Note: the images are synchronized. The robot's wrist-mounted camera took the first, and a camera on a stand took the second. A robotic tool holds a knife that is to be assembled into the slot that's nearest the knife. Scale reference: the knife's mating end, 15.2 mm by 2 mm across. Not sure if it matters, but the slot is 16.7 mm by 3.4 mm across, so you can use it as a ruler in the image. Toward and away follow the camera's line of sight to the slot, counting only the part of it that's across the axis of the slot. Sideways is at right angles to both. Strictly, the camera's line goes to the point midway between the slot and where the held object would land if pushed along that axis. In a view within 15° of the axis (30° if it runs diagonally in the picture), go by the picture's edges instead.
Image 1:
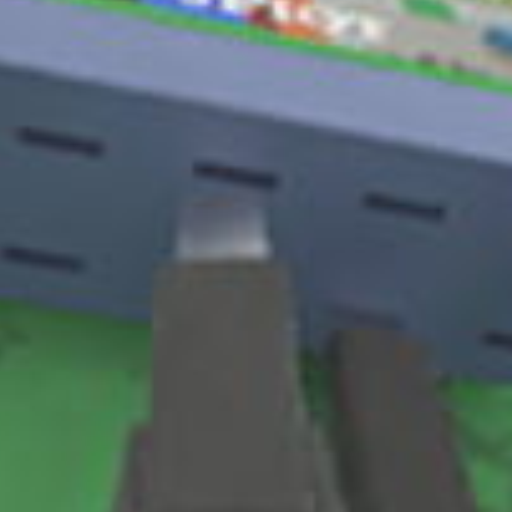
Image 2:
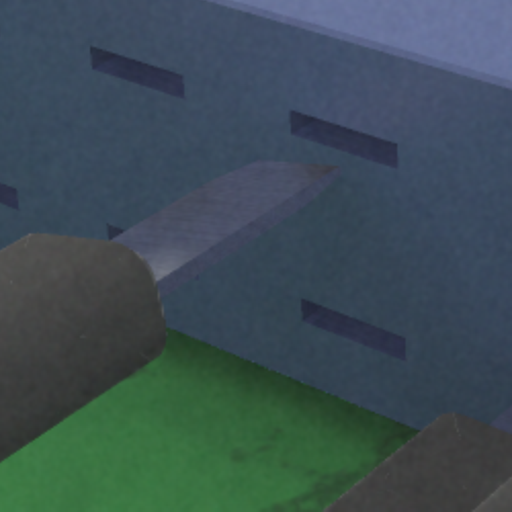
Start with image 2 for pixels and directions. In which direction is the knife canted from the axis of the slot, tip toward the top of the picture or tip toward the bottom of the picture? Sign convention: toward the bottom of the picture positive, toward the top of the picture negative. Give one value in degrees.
0

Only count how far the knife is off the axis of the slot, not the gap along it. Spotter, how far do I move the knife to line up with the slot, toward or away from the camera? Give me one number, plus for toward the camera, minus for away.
+3.4 mm

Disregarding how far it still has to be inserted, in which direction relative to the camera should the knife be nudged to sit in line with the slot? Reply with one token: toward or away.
toward

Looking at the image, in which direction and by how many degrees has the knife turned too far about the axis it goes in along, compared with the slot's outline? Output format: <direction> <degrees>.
counterclockwise 13

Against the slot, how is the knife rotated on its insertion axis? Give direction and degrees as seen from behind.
Anticlockwise 13°

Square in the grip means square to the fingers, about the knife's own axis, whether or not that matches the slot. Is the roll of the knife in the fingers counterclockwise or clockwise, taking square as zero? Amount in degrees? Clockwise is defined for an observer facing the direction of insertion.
0 deg
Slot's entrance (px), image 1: (235, 175)
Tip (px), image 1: (220, 195)
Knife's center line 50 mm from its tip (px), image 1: (223, 345)
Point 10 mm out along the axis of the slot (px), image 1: (236, 199)
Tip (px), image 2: (299, 166)
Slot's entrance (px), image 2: (343, 138)
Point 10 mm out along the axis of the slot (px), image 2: (289, 171)
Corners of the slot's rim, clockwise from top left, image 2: (289, 109), (397, 143), (398, 169), (290, 134)
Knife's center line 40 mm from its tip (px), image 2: (57, 316)
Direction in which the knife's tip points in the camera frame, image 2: [0.60, -0.30, 0.74]
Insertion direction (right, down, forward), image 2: [0.60, -0.30, 0.74]
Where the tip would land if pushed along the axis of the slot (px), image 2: (327, 149)
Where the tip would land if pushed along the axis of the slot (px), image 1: (220, 183)
